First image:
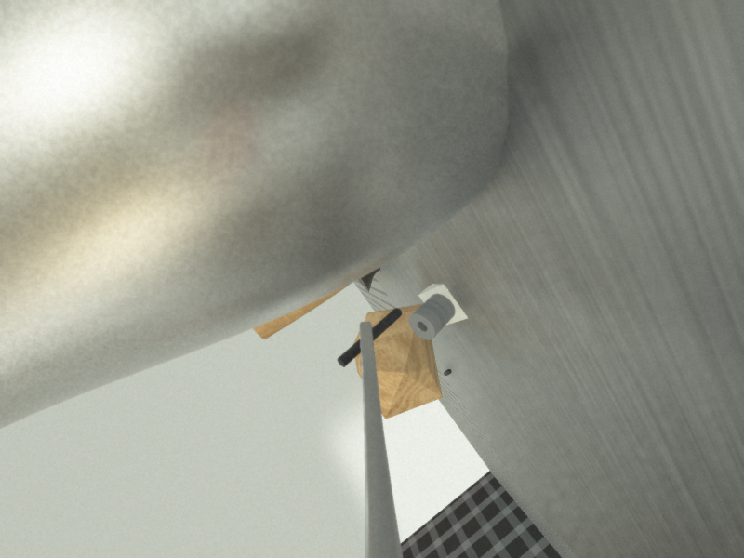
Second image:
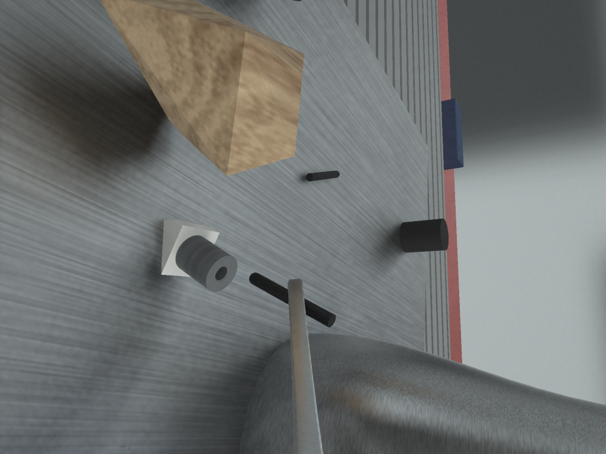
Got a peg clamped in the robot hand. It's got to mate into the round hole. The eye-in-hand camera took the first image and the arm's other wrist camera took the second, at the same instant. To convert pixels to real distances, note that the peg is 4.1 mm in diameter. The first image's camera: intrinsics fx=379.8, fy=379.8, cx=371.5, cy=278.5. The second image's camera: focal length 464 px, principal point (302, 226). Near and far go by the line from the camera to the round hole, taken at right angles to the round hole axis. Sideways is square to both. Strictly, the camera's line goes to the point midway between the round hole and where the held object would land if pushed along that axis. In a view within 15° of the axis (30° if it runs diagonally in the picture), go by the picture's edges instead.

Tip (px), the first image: (400, 310)
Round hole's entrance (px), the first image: (421, 327)
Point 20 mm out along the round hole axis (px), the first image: (391, 357)
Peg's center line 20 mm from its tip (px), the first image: (366, 340)
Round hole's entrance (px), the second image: (222, 274)
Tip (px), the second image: (250, 276)
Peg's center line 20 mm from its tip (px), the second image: (296, 301)
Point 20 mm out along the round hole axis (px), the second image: (266, 304)
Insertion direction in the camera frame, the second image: [-0.75, -0.41, 0.52]
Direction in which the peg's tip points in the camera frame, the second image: [-0.78, -0.34, 0.53]
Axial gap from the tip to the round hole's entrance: 3 mm
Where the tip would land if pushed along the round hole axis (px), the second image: (245, 272)
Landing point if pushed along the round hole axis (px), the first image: (404, 306)
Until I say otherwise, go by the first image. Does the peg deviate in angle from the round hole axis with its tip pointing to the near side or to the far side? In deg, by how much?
Near side, 4.0°
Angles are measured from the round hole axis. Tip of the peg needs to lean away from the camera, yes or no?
Yes
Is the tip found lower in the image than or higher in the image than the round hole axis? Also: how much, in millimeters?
Higher, 11 mm
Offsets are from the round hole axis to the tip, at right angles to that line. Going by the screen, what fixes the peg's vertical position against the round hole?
Bring it lower
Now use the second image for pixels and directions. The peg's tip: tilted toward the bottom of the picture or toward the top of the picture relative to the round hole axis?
Down
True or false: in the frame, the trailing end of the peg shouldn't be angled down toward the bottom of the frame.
False
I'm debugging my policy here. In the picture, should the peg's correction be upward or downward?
Downward
